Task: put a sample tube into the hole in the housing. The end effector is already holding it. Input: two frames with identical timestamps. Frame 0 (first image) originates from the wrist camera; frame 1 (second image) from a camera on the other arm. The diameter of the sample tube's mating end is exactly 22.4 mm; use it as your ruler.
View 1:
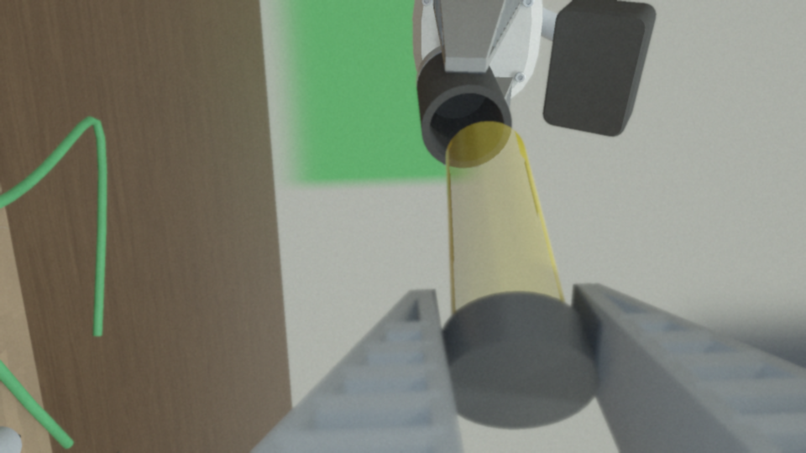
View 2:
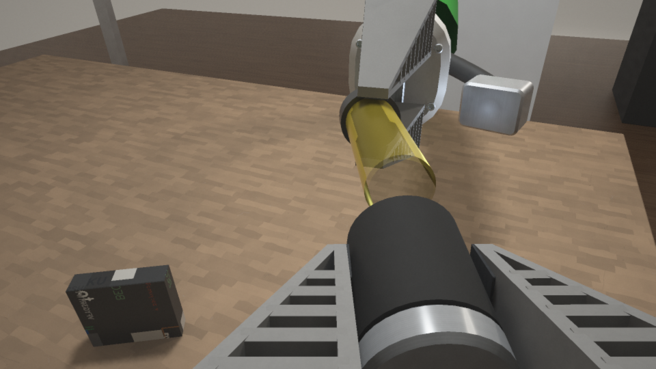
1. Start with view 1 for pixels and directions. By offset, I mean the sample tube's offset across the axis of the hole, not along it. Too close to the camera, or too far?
Too close.

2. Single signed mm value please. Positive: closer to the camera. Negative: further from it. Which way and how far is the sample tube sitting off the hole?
1.9

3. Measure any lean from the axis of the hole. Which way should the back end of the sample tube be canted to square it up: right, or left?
It should be canted right.

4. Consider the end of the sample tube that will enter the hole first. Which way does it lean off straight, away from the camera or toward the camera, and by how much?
Toward the camera, 2°

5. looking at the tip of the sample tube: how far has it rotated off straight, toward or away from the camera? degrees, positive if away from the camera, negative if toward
-2°

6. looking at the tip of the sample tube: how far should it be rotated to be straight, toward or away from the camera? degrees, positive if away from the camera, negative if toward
+2°

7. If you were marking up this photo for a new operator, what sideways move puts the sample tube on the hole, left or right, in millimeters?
Left, 3.1 mm

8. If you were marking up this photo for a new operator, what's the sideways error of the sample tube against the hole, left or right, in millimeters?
Right, 3.1 mm

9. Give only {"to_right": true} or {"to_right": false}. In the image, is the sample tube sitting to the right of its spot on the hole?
{"to_right": true}
